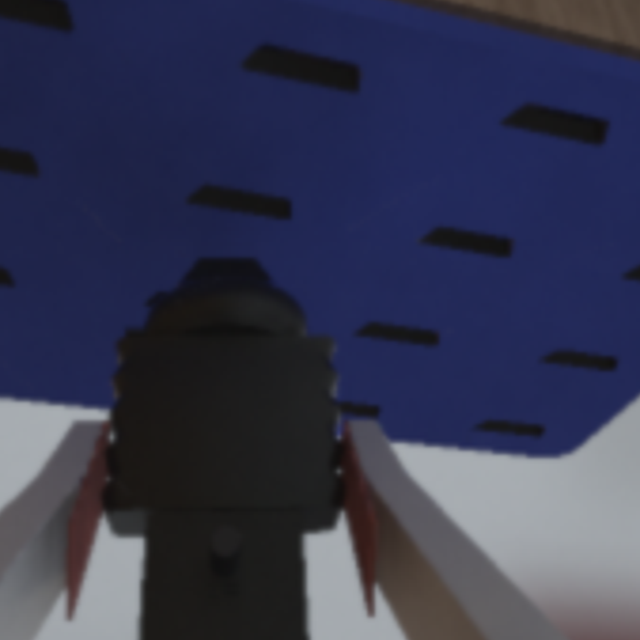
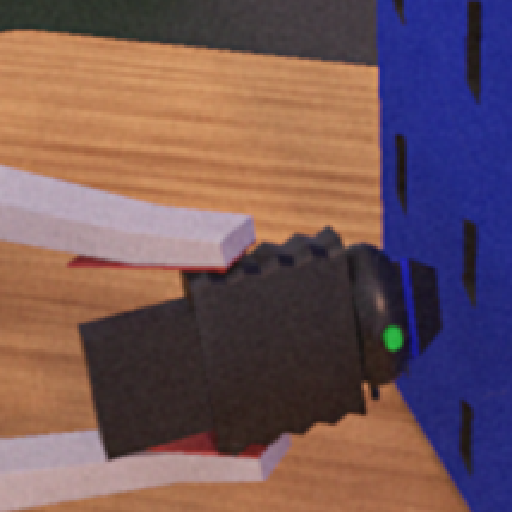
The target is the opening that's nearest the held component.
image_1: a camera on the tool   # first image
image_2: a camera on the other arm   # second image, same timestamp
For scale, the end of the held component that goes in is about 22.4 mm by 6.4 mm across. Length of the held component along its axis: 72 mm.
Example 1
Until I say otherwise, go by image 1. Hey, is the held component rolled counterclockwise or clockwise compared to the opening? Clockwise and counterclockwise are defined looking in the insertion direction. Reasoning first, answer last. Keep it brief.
Across its leading end, its midline runs from (192, 263) to (261, 263)
Matched to the opening, that would run from (193, 258) to (259, 268)
So it's rolled about 15° counterclockwise
Answer: Counterclockwise
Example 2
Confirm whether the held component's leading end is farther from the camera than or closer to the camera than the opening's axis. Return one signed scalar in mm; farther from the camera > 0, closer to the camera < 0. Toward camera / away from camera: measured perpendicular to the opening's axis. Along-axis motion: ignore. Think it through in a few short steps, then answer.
Image 1: leading end at (227, 263), opening at (243, 201)
Image 2: leading end at (436, 295), opening at (469, 260)
Let g be the gap along the axis, d the offset away from image 1's camera, and s the offset to the right in image 1
s ≈ -3.3 mm
In image 1 it looks 12.3 mm out along the axis: 0.78 g + 0.63 d + 0.01 s = 12.3
In image 2 it looks 8.8 mm out along the axis: 0.94 g - 0.32 d - 0.14 s = 8.8
Solving: g = 10.9 mm, d = 6.0 mm
Answer: 6.0
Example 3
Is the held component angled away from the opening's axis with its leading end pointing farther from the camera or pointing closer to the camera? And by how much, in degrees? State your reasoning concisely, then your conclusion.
Leading end at (227, 263)
50 mm back along its center line: (225, 516)
If it were straight, that would be at (225, 516)
The difference has a component of 0.0 px farther from the camera
At about 2.44 px/mm, that's 0.0 / 2.44 = 0.0 mm
Its tail end leans asin(0.0 / 50) = 0° that way
Answer: 0 degrees
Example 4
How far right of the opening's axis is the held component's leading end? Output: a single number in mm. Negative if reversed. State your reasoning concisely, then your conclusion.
Leading end at (227, 263), opening at (243, 201)
Gap along the axis ≈ 11.0 mm
Pushed straight in, it lands at (227, 220)
Its miss has a component of 15.7 px left
Scale that way ≈ 4.81 px/mm
Offset = 15.7 / 4.81 = 3.3 mm
Answer: -3.3
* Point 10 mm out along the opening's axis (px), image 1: (243, 241)
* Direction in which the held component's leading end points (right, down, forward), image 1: [-0.05, -0.70, 0.71]
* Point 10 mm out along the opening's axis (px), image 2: (427, 271)
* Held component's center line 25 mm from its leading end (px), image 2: (324, 327)
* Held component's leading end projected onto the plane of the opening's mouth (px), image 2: (482, 282)
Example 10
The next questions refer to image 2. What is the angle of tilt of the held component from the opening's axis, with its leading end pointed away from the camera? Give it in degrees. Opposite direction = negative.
0
